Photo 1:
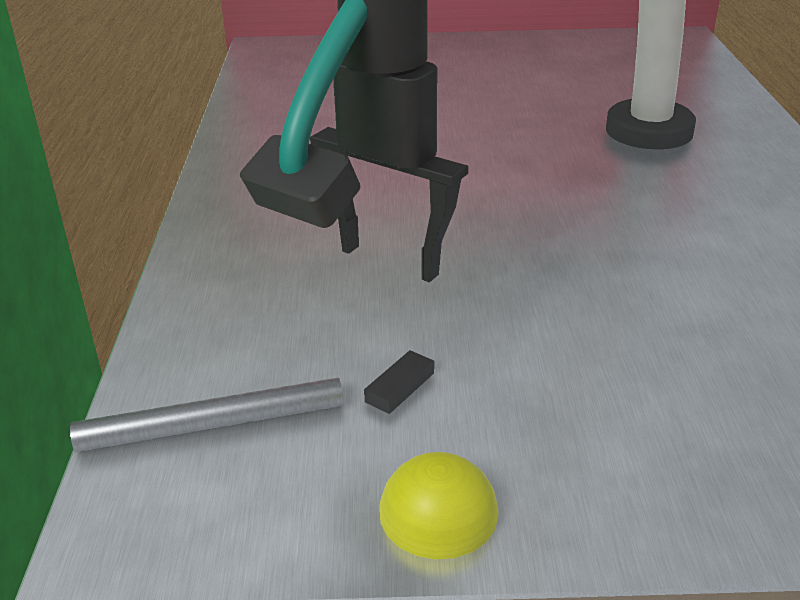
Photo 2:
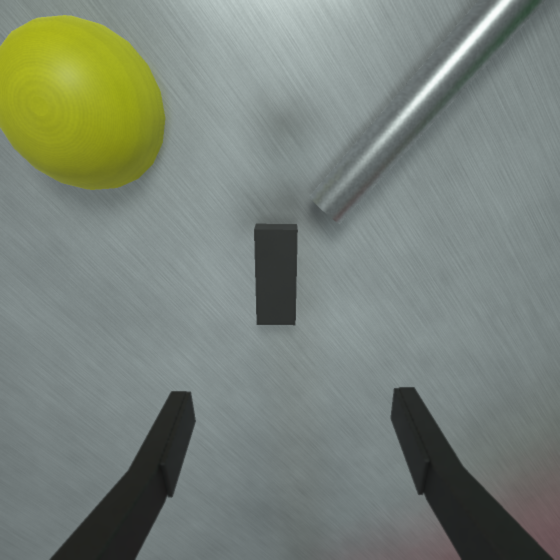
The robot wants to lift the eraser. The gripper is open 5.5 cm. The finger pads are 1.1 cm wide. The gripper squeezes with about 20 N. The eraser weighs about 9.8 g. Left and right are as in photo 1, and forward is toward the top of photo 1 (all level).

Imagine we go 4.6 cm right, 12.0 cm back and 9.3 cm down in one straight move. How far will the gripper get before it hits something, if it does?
About 13.6 cm
